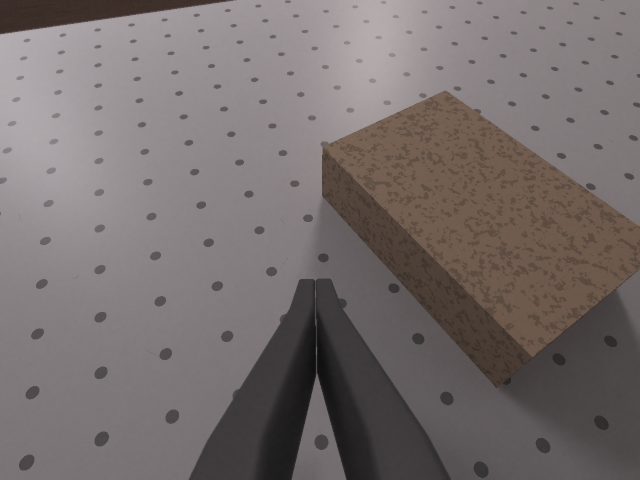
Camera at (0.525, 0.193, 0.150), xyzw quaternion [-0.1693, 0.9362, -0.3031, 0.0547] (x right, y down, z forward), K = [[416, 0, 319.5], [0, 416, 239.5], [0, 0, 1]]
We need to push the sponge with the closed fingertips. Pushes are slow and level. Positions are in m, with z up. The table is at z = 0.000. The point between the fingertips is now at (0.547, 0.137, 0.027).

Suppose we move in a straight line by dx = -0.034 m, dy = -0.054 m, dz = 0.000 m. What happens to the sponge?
It slides along with almost no turn.
